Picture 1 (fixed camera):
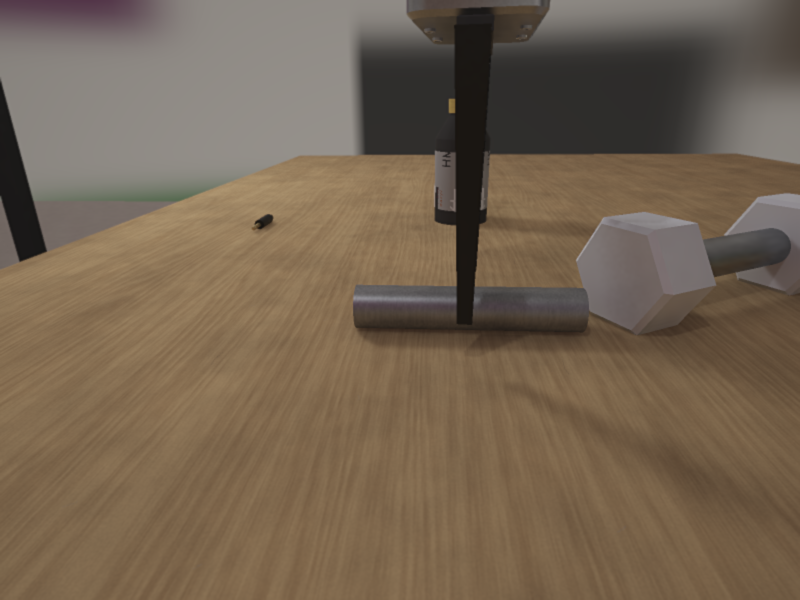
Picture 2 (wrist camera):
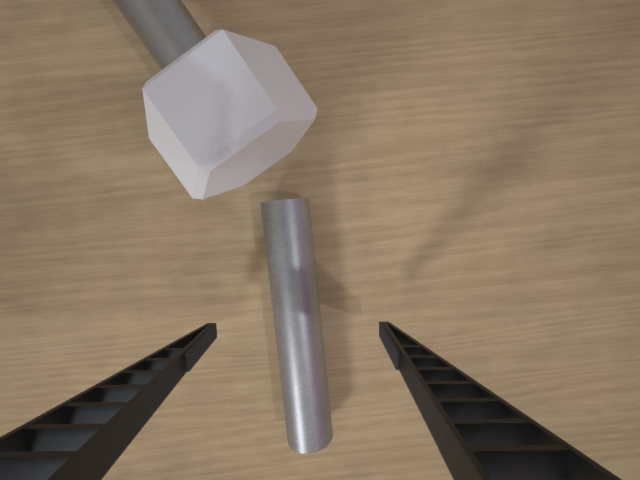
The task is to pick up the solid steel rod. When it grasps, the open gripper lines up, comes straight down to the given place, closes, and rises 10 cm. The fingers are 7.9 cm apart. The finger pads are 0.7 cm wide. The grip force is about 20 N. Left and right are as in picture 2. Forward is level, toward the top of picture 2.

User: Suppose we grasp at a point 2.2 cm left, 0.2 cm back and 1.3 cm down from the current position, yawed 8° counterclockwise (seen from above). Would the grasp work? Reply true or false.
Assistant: true
